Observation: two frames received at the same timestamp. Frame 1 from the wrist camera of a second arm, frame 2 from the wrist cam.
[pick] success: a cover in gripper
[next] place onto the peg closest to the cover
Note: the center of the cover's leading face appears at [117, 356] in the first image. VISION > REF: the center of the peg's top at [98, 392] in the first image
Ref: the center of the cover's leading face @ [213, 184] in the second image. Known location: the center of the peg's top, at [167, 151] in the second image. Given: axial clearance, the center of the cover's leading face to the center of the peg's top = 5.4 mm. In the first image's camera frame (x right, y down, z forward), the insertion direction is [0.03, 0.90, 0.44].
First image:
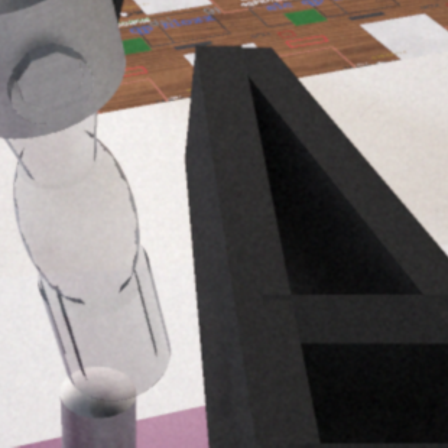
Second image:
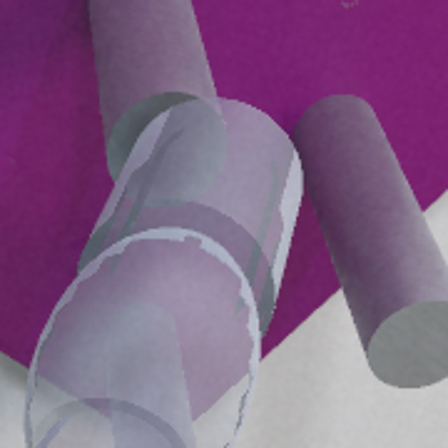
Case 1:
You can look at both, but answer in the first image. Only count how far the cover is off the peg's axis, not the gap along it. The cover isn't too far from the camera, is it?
Yes, it is.
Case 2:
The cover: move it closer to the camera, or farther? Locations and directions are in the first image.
Closer
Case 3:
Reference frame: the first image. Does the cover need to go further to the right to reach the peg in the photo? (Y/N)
N
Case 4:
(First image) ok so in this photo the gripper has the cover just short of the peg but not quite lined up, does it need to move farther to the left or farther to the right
farther to the left
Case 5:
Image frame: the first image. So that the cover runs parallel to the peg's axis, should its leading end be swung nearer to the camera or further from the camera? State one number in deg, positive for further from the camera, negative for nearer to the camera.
-13
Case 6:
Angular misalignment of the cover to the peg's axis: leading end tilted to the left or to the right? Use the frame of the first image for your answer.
right
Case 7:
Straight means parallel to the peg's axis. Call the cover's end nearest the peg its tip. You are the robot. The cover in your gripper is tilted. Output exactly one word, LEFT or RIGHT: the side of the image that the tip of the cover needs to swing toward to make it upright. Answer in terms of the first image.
LEFT
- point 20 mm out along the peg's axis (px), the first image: [96, 301]
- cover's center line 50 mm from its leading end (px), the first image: [60, 160]
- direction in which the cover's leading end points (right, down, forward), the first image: [0.21, 0.76, 0.61]
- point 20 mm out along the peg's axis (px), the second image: [185, 244]
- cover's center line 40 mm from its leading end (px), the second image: [137, 392]
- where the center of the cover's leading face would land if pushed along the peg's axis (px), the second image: [207, 160]
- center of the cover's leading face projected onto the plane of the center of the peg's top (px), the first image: [118, 380]
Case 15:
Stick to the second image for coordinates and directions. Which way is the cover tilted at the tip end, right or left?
Right
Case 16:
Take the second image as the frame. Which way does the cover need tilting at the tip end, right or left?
Left
